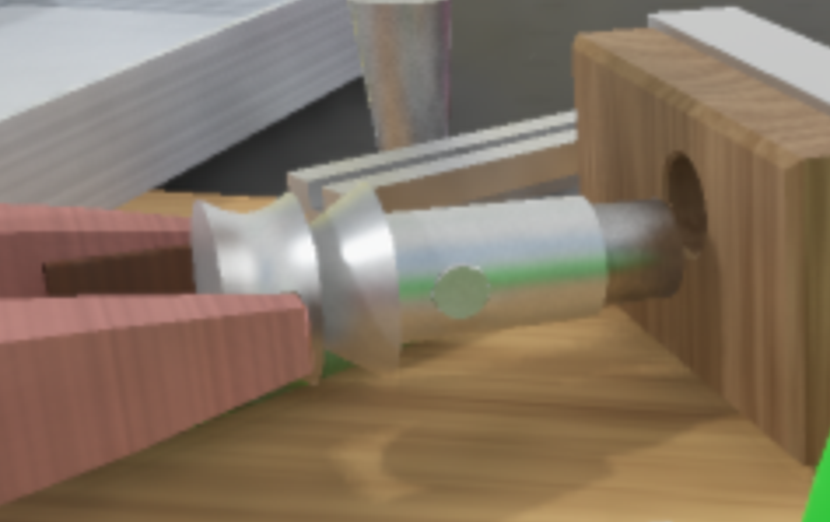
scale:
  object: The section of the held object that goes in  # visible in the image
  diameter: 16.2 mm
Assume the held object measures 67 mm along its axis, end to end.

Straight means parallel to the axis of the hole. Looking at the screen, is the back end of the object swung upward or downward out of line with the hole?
upward
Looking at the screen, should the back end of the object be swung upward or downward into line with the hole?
downward
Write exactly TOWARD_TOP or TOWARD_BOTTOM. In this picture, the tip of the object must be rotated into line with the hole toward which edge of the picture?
TOWARD_TOP
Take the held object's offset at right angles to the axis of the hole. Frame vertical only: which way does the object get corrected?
Toward the top
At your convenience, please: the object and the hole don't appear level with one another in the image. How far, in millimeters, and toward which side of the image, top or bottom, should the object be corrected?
Toward the top, 6.5 mm
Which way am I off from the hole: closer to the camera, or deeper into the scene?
Closer to the camera.
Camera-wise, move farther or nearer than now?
Farther
